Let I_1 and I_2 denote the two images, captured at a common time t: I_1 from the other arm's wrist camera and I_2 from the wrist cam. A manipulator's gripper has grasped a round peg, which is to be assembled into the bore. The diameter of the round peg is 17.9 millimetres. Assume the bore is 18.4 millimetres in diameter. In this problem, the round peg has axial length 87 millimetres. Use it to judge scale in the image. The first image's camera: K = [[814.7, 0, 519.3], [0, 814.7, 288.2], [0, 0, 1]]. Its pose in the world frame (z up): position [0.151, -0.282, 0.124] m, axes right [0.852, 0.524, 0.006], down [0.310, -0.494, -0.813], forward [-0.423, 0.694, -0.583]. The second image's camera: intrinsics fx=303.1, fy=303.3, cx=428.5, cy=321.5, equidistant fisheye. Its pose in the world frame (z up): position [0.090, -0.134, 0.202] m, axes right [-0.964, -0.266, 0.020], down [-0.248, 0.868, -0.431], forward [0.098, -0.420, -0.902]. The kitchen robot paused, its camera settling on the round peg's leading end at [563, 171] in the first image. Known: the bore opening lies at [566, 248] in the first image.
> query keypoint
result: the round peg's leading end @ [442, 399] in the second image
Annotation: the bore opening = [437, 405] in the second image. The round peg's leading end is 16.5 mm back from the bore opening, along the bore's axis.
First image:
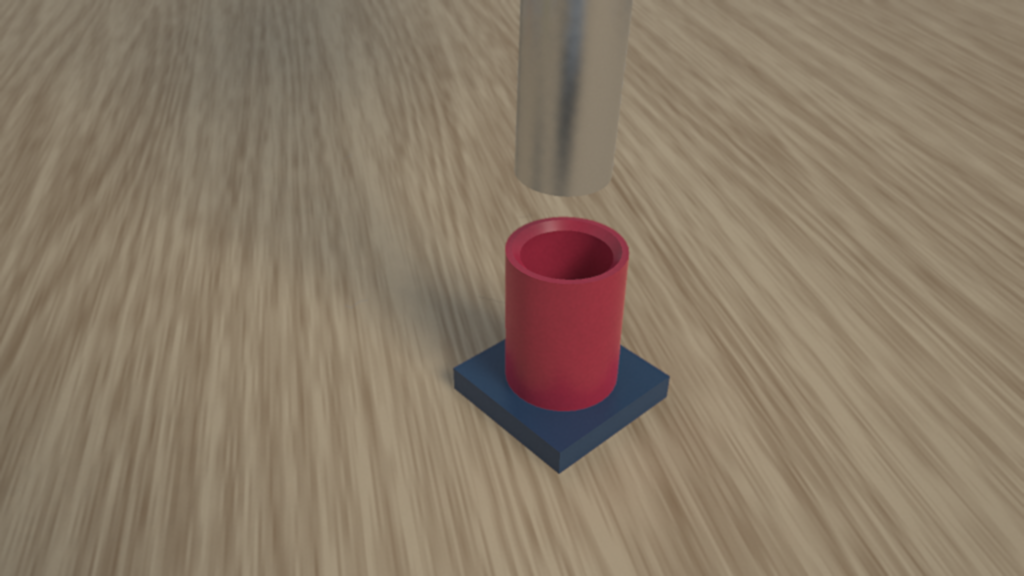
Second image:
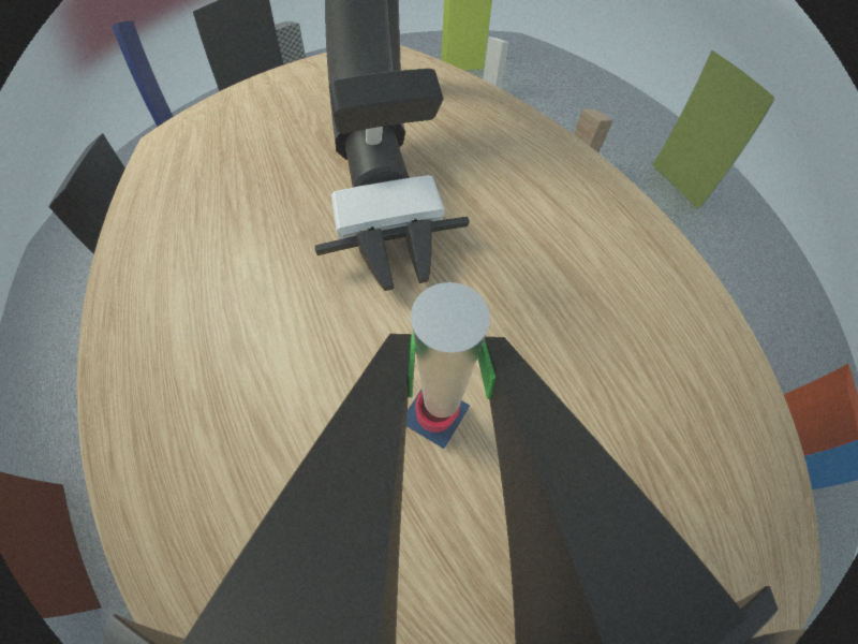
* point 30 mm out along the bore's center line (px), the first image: [573, 102]
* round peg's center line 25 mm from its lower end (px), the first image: [573, 37]
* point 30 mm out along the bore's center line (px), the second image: [441, 394]
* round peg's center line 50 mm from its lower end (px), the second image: [445, 367]
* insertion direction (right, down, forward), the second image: [-0.02, 0.43, 0.90]
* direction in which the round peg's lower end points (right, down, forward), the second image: [0.02, 0.46, 0.89]
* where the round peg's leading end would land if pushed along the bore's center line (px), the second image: [440, 405]
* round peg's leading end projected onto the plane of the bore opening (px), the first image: [559, 247]
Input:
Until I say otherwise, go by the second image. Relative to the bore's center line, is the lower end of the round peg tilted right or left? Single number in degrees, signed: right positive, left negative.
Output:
2.2
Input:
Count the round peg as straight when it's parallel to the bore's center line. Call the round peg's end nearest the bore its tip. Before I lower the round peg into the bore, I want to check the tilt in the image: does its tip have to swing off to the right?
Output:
No
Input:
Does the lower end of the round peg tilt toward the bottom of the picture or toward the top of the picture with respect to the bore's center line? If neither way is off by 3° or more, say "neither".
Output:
neither
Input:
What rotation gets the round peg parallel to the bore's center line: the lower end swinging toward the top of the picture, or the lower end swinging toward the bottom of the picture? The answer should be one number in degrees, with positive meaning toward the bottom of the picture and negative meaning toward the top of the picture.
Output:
-1.6
